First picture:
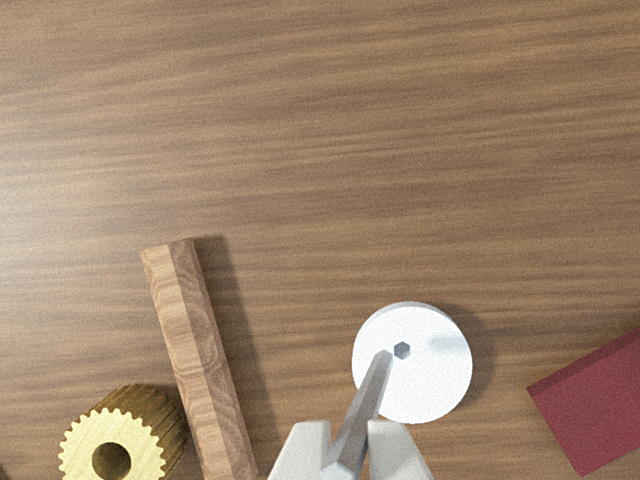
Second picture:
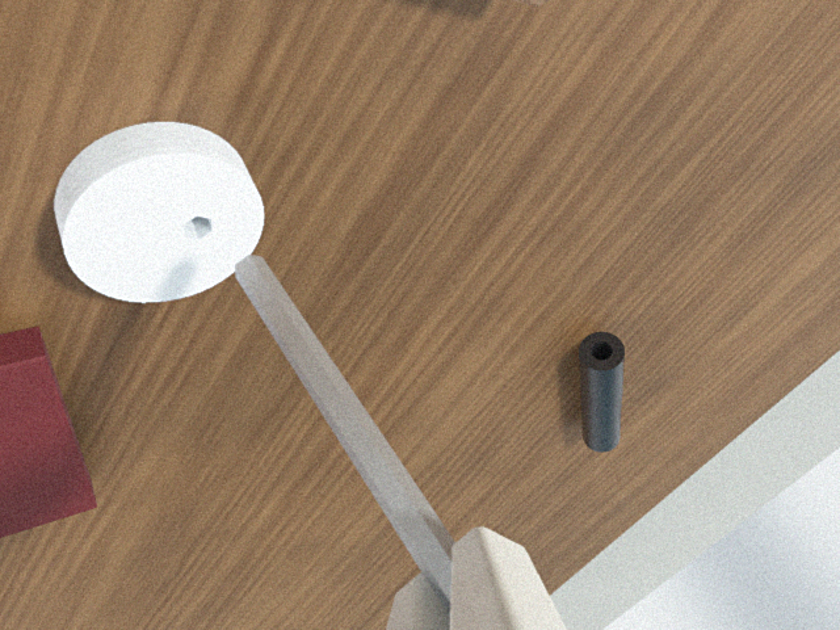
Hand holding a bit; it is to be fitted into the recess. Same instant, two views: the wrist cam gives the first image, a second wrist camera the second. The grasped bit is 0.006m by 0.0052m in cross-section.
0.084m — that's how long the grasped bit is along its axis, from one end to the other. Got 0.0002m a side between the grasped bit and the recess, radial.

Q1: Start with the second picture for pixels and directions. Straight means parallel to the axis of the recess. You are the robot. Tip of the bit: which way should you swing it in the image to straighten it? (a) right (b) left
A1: a

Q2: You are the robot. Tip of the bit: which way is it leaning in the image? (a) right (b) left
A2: b

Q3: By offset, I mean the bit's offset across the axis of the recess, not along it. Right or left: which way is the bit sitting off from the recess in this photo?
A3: right

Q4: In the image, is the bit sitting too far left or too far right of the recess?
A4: Right

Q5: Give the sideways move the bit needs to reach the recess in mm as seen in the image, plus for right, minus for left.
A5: -5.7 mm

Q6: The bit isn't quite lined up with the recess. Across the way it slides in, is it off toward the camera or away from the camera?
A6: toward

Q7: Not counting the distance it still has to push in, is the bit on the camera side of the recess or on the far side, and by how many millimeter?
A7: On the camera side, 2.9 mm.

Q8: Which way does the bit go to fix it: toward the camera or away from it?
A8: Away from the camera, 2.9 mm.

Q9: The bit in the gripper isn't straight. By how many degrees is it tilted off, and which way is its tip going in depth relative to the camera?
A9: 1.9°, tip away from the camera

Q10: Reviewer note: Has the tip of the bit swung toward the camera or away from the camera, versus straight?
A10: The tip has swung 1.9° away from the camera.
